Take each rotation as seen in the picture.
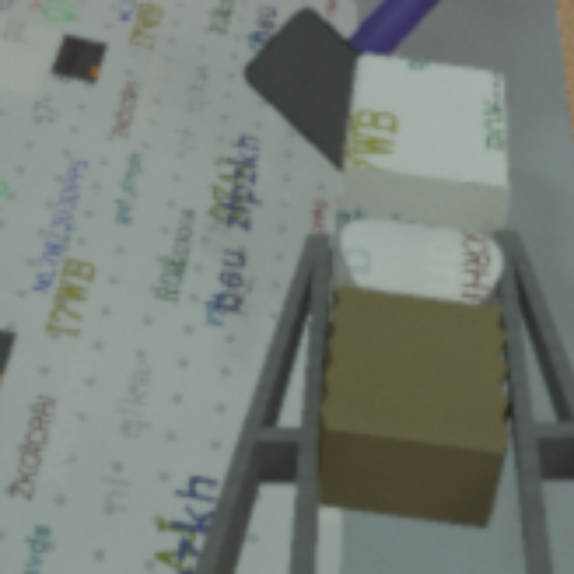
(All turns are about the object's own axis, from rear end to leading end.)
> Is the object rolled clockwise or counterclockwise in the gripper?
clockwise
